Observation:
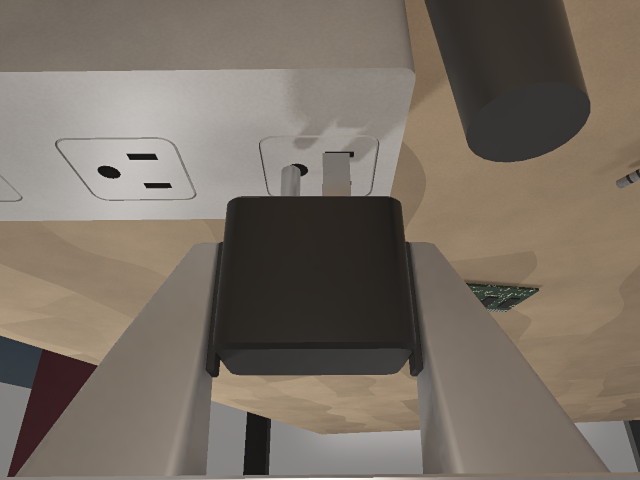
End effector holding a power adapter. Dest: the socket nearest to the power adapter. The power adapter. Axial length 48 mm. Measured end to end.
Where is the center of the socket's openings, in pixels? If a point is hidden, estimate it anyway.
[319, 170]
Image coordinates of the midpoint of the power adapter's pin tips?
[314, 169]
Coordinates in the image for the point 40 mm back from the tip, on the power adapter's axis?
[314, 323]
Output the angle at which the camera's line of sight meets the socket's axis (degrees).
53.1°
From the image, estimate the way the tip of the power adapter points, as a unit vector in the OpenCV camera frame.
[-0.01, -0.88, 0.48]
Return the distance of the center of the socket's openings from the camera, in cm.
12.5 cm
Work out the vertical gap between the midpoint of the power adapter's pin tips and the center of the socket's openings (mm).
4.0 mm
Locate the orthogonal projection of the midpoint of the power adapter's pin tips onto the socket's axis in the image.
[319, 182]
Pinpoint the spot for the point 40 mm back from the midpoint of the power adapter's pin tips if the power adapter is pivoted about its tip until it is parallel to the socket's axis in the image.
[314, 323]
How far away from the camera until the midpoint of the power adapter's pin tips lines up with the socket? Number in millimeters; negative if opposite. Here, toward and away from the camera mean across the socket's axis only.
5.4
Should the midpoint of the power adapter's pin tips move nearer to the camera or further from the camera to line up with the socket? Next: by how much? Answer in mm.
Further, 5.4 mm
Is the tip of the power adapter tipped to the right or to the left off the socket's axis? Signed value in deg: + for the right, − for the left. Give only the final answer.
0.0
